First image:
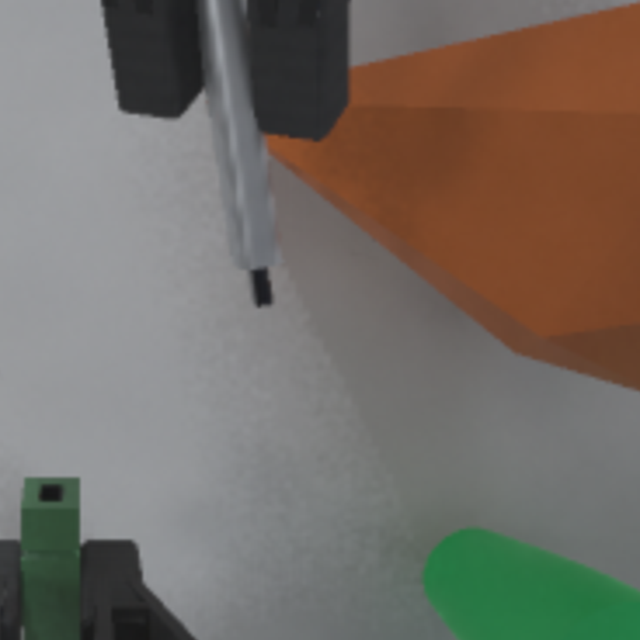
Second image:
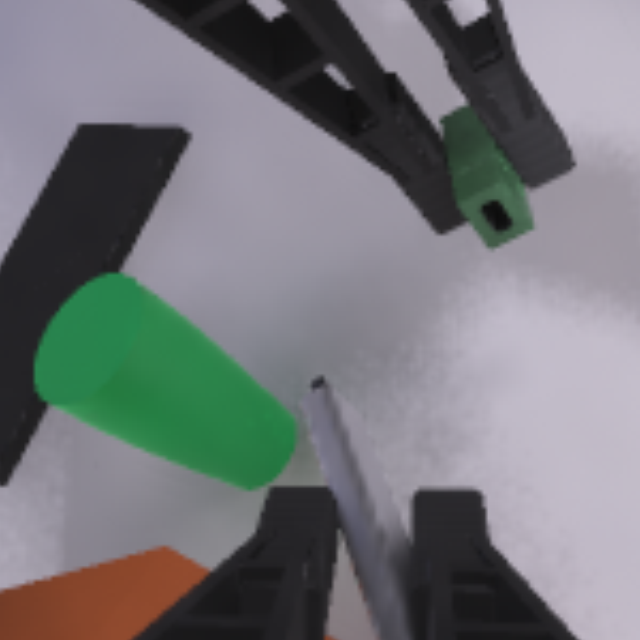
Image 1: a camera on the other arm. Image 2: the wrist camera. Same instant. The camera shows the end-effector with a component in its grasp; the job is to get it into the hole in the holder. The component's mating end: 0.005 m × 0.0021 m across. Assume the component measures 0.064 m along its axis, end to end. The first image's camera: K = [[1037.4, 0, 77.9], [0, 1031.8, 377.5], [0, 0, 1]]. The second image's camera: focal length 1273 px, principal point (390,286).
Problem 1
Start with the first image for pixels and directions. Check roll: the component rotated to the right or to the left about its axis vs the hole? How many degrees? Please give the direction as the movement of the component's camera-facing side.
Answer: Hard to tell from this view: probably between 28 degrees left and 10 degrees right. A closer look or another angle would help.

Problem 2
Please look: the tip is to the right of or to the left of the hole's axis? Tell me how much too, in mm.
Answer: Right, 26.5 mm

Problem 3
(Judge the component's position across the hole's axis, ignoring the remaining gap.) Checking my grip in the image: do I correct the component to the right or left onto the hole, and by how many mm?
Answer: Left, 26.5 mm

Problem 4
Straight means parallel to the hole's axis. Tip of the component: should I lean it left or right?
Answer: Left.

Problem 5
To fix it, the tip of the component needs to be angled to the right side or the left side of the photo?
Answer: It needs to be angled to the left side.

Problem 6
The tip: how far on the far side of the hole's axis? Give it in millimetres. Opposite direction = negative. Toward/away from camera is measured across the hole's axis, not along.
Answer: -7.6

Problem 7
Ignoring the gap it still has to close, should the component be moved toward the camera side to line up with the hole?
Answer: No

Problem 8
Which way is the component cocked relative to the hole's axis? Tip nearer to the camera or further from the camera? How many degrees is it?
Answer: Nearer, 3 degrees

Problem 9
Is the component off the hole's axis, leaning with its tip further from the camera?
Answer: No

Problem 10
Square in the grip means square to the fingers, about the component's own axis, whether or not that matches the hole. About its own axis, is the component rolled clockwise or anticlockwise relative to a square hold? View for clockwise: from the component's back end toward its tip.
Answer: Anticlockwise
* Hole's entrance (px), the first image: (51,493)
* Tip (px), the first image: (262,303)
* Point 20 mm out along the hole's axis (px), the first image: (50,353)
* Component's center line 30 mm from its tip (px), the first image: (225,48)
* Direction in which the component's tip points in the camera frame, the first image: [0.18, 0.96, 0.22]
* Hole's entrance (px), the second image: (496,216)
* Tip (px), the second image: (324,388)
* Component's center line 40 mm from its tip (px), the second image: (409,631)
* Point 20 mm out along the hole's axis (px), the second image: (517,305)
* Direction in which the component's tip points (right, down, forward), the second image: [-0.27, -0.61, 0.74]
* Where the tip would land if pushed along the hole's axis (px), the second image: (316,250)
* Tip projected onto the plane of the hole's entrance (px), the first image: (250,522)

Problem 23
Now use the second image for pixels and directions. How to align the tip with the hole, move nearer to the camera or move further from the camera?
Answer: Nearer

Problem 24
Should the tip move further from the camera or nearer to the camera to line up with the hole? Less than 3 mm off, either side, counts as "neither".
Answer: neither
